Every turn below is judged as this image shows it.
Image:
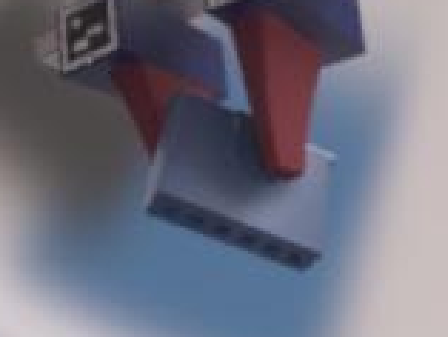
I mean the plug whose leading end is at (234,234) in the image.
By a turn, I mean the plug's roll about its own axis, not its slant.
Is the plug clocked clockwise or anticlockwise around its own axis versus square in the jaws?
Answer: Anticlockwise
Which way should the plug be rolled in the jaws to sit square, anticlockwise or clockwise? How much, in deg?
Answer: 32° clockwise
